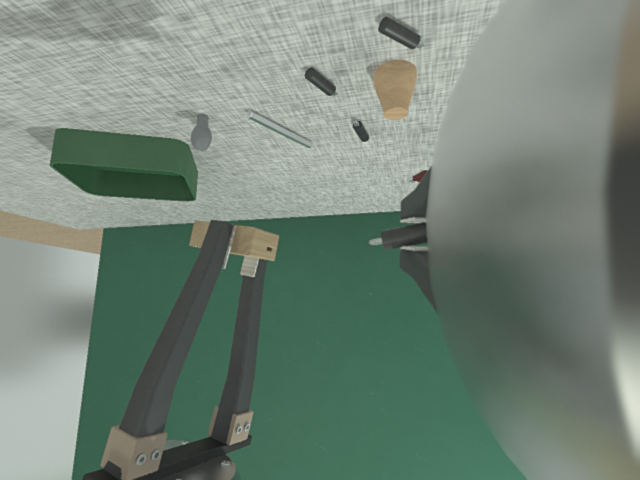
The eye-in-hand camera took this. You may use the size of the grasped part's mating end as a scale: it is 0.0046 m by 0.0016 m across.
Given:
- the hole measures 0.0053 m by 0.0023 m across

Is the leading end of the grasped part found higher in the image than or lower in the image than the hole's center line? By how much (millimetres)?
higher, 10.1 mm
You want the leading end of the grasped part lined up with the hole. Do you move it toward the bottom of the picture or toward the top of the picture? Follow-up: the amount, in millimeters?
down, 10.1 mm
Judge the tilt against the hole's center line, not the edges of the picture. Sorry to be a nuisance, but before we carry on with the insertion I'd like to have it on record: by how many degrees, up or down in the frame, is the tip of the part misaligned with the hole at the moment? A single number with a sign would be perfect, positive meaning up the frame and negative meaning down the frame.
-17°
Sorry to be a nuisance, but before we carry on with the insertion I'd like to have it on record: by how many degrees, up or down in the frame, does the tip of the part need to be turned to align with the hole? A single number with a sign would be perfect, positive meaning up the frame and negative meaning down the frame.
+17°
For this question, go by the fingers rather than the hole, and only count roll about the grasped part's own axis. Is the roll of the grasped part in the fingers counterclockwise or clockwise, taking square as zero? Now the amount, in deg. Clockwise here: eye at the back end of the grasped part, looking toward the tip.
Unclear from this view: probably between 44° clockwise and 2° counterclockwise. A closer look or another angle would help.
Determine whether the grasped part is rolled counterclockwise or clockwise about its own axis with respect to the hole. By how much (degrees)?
Unclear from this view: somewhere between 29° clockwise and 17° counterclockwise. A closer look or another angle would help.
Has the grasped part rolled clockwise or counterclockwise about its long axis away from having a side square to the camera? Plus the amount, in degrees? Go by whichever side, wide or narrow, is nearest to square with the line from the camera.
Hard to tell from this view: probably between 37° clockwise and 9° counterclockwise. A closer look or another angle would help.
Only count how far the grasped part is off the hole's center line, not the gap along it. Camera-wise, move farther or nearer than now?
Farther
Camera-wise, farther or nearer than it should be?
Nearer
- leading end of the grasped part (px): (370, 243)
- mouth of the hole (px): (269, 249)
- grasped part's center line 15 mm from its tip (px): (402, 236)
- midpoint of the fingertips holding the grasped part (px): (411, 234)
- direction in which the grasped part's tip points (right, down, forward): [-0.89, 0.18, 0.42]
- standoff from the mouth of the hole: 67.0 mm
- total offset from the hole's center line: 20.4 mm
